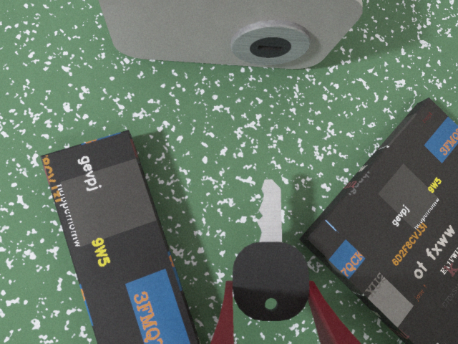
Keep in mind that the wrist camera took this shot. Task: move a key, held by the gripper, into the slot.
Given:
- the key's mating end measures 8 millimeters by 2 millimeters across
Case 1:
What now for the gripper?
Turn the key 8° clockwise, as seen from its back end. Shift the key 1.5 mm right and 6.0 mm closer to the camera. Then push it straight in.
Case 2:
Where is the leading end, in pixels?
(268, 179)
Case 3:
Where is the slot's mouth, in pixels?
(270, 48)
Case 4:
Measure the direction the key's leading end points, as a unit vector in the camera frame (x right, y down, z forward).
[-0.01, -0.99, 0.15]
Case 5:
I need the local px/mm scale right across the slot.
3.0
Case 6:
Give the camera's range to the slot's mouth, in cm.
12.8 cm
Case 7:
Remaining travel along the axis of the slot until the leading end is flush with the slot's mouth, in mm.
43.9 mm
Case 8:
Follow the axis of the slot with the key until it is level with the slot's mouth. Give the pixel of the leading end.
(266, 56)
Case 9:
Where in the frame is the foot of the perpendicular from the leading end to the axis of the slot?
(272, 177)
